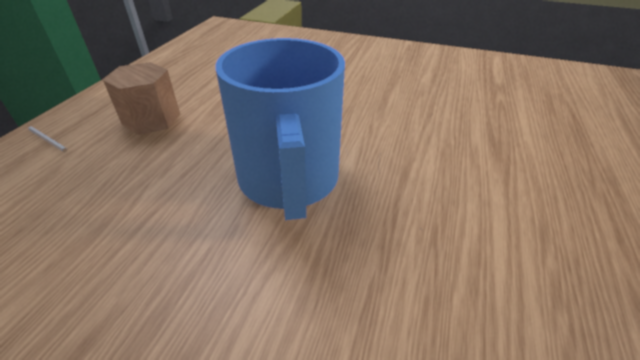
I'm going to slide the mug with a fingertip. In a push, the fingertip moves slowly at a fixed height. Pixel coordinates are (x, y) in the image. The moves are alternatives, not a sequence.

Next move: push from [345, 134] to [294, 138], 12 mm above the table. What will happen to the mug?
It slides, and turns counterclockwise by about 20° (seen from above).

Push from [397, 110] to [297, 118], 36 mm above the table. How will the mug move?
It slides, and turns counterclockwise by about 25° (seen from above).

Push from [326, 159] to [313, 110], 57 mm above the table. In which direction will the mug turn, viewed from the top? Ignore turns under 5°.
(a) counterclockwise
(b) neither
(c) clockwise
a
